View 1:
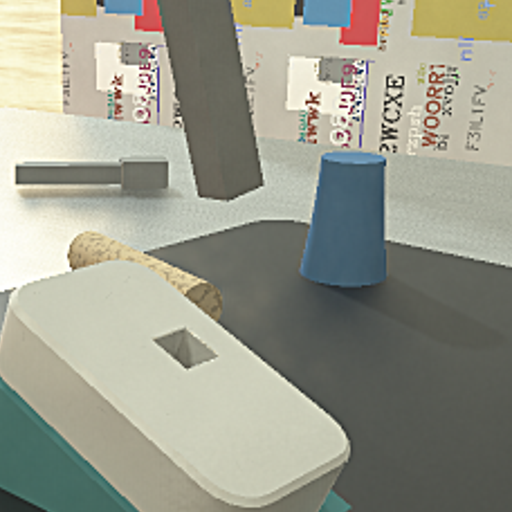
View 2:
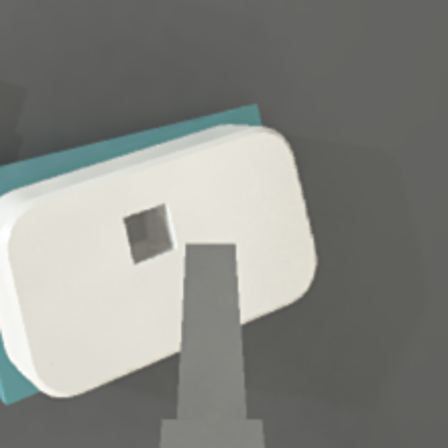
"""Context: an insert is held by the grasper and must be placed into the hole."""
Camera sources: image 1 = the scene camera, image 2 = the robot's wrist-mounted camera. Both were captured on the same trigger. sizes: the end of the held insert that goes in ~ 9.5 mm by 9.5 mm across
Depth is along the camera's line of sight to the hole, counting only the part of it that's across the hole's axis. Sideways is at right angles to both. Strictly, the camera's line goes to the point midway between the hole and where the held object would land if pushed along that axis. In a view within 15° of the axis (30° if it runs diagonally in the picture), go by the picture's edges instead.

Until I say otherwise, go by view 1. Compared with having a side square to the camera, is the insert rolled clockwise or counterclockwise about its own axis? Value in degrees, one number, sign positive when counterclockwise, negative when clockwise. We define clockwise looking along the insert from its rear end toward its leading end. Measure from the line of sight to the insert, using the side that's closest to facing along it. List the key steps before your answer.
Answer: Across its leading end, its midline runs from (212, 199) to (249, 183)
Square to the camera, that would run from (207, 196) to (254, 186)
So it's rolled about 36° counterclockwise
Final answer: 36
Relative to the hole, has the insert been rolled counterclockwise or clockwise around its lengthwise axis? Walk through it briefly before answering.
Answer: Across its leading end, its midline runs from (212, 199) to (249, 183)
Matched to the hole, that would run from (215, 200) to (246, 183)
So it's rolled about 10° clockwise
Final answer: clockwise
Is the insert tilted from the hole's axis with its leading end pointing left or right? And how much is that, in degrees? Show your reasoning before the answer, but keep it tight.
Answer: Leading end at (231, 191)
30 mm back along its center line: (200, 36)
If it were straight, that would be at (285, 48)
The difference has a component of 84.9 px left
At about 5.41 px/mm, that's 84.9 / 5.41 = 15.7 mm
Its rear end leans asin(15.7 / 30) = 32° that way, so its leading end points right
Final answer: 32° right
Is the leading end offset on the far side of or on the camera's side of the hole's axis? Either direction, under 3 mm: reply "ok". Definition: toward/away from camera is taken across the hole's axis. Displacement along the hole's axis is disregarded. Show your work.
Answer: View 1: leading end at (231, 191), hole at (186, 347)
View 2: leading end at (210, 265), hole at (150, 233)
Let g be the gap along the axis, d the offset away from view 1's camera, and s the offset to the right in view 1
s ≈ -3.0 mm
In view 1 it looks 32.1 mm out along the axis: 0.83 g + 0.55 d = 32.1
In view 2 it looks 12.8 mm out along the axis: 0.42 g - 0.84 d + 0.35 s = 12.8
Solving: g = 37.3 mm, d = 2.1 mm
Final answer: ok
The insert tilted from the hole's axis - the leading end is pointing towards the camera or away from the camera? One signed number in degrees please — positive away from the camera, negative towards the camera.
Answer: -7
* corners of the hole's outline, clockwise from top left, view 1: (152, 339), (185, 327), (219, 355), (186, 368)
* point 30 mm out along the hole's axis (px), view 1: (231, 231)
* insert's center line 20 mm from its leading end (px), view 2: (211, 324)
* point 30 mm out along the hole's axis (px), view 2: (210, 254)
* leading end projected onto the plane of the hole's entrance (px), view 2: (136, 238)
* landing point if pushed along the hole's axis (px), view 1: (175, 337)
